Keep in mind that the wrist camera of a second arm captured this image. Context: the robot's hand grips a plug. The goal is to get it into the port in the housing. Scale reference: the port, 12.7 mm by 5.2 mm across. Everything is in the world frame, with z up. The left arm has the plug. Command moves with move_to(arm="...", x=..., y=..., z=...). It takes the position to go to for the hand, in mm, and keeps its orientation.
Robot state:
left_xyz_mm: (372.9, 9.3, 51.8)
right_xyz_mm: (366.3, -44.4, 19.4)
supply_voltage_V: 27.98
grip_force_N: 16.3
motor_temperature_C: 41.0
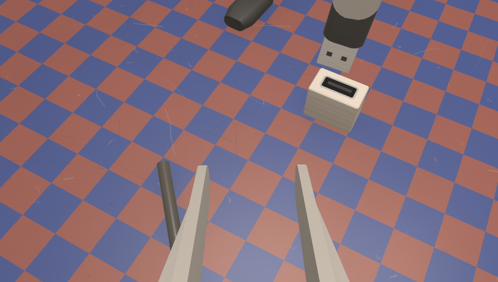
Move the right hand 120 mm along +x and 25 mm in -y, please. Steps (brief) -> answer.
Now at (366.3, -44.4, 19.4)
Move by (120.0, -25.0, 0.0)
x: 366.3 + 120.0 = 486.3
y: -44.4 - 25.0 = -69.4
z: 19.4 + 0.0 = 19.4
So: move_to(arm="right", x=486.3, y=-69.4, z=19.4)
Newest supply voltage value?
27.98 V
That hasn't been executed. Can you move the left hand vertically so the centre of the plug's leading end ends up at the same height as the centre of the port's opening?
move_to(arm="left", x=372.9, y=9.3, z=40.9)
